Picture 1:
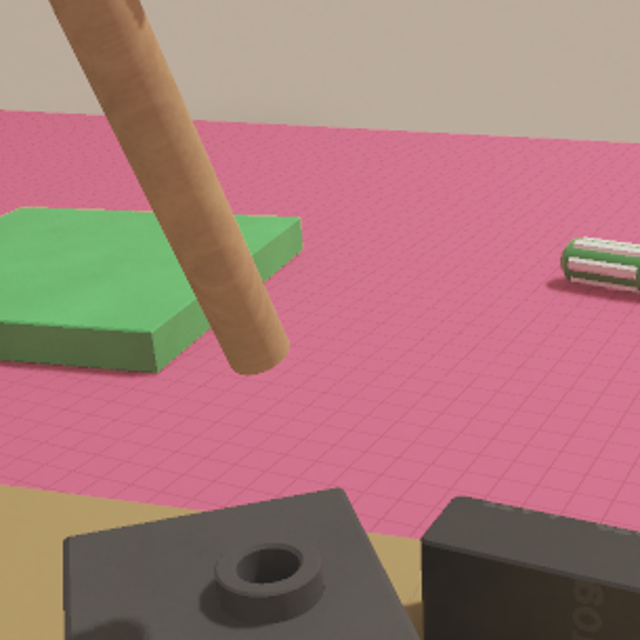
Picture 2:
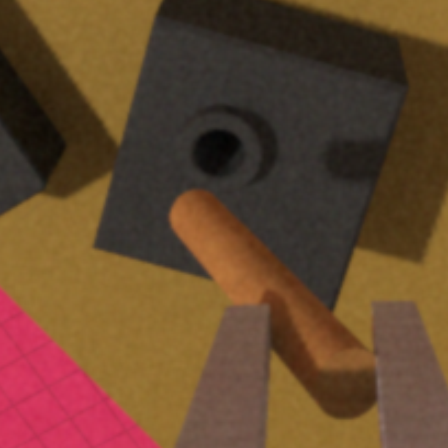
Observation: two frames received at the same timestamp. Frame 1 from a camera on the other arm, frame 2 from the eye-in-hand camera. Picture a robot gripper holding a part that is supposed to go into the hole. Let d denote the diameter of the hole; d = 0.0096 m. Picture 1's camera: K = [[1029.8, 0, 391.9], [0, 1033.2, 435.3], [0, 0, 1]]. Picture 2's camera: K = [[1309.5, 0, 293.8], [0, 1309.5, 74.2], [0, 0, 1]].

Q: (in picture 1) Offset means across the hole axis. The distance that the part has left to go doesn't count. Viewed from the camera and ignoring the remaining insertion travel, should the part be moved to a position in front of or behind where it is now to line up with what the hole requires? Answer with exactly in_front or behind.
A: behind
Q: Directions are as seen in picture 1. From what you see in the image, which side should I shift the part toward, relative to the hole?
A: The left
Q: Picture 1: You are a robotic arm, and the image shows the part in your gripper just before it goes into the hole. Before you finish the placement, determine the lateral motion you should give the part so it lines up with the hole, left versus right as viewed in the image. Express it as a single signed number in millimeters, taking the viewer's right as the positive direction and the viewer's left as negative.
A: -2.2 mm
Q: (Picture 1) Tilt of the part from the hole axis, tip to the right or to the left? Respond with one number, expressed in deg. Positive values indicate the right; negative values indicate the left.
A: 16
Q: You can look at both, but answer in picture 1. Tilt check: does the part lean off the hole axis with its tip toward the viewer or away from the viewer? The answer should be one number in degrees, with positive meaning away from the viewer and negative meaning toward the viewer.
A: 14
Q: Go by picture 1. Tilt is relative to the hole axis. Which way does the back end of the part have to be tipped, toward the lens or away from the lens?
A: Away from the lens
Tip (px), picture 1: [259, 353]
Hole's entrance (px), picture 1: [267, 562]
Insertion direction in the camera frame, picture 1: [0.04, 0.89, 0.46]
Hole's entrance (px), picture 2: [219, 154]
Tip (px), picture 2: [196, 215]
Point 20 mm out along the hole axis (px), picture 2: [210, 196]
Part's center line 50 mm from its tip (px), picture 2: [299, 328]
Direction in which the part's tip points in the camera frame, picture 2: [-0.32, -0.18, 0.93]
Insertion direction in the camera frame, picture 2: [0.02, -0.30, 0.95]
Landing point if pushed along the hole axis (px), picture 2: [212, 141]
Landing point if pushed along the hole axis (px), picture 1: [283, 567]
